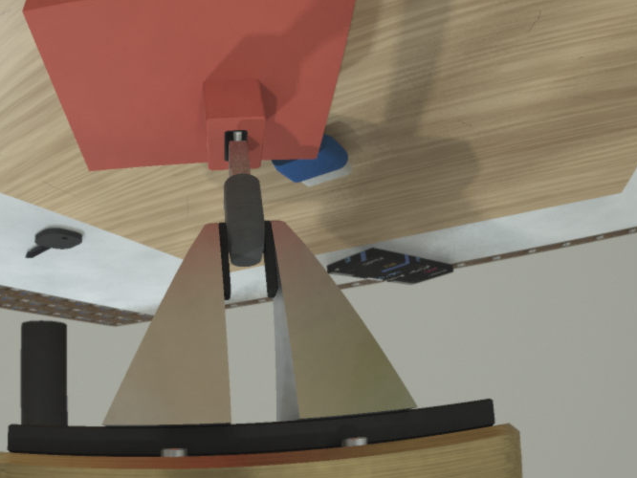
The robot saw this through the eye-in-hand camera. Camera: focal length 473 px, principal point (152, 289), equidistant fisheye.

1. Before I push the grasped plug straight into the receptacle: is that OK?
Yes. It's lined up and straight, so slide it straight in.

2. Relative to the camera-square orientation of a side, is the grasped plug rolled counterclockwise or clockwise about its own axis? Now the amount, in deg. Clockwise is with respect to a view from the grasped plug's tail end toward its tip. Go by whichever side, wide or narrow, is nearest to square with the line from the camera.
Clockwise, 5.7°
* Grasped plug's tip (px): (236, 154)
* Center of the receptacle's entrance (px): (235, 146)
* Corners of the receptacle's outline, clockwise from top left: (226, 131), (245, 131), (243, 159), (226, 160)
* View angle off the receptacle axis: 52.3°
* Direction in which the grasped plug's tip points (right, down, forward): [0.01, -0.93, 0.38]
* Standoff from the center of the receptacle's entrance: 3 mm
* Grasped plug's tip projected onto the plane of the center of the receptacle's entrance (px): (235, 146)
